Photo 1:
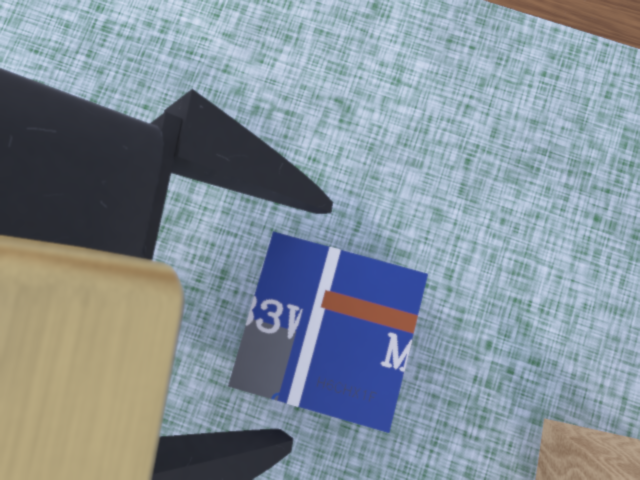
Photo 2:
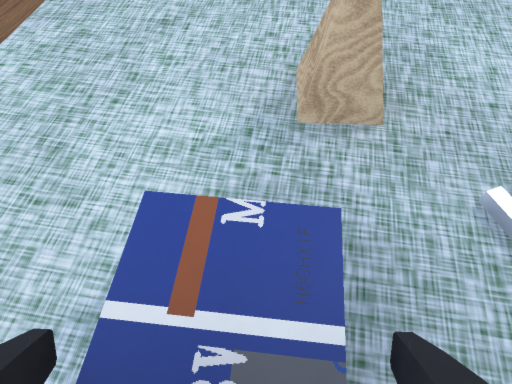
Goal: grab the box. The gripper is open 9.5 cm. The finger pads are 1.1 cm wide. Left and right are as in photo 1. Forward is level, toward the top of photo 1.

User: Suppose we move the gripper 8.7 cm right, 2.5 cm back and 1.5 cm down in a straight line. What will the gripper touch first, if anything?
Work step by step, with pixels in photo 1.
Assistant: Path of the gripper's tip: (306, 320) to (495, 372)
Height above the table: 3.3 cm to 1.9 cm
Nothing is in the way.
Answer: Nothing
